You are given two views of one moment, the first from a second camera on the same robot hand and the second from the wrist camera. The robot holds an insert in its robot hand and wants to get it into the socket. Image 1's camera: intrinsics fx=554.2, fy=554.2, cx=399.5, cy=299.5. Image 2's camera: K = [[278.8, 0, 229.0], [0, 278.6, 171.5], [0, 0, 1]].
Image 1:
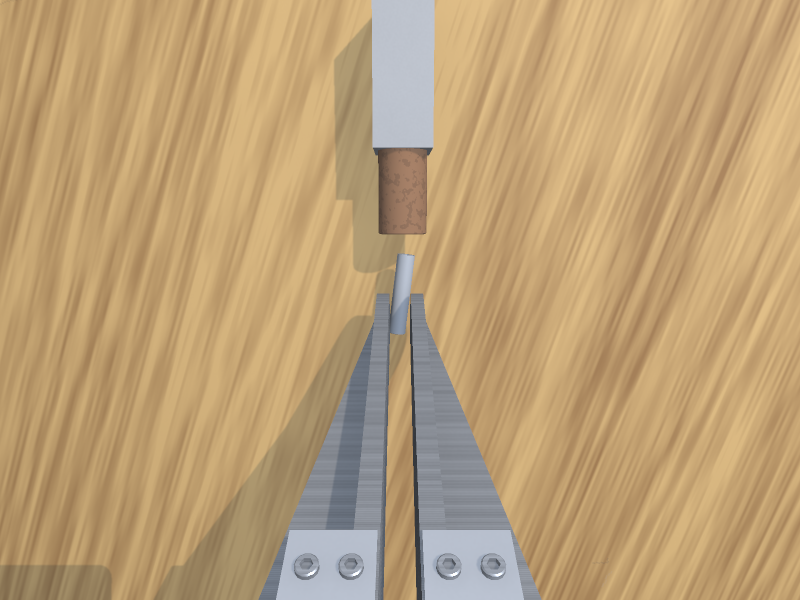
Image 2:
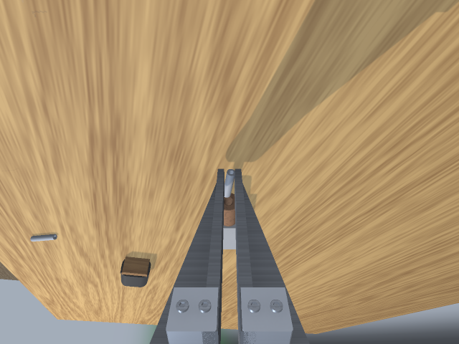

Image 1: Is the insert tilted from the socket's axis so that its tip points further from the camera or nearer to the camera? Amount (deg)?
0°
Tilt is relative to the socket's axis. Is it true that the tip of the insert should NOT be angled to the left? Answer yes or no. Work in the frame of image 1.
no
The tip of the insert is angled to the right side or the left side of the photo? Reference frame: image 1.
It is angled to the right side.
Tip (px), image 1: [406, 254]
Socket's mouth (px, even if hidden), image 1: [402, 233]
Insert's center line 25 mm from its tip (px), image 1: [398, 321]
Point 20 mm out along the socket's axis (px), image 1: [402, 289]
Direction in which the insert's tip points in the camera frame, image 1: [0.12, -0.98, -0.15]
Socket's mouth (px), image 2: [228, 201]
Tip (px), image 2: [226, 194]
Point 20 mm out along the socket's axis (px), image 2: [228, 187]
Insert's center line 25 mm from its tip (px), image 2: [230, 175]
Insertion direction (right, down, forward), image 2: [0.00, 0.60, 0.80]
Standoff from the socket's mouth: 8 mm
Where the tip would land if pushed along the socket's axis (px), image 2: [226, 199]
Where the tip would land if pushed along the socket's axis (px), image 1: [406, 233]
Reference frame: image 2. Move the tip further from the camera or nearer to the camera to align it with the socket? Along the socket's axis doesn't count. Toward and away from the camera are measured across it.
Nearer
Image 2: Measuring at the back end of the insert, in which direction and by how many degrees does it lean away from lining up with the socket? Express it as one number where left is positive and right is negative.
-7°
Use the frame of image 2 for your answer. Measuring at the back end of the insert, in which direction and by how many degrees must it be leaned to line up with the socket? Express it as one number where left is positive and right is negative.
+7°
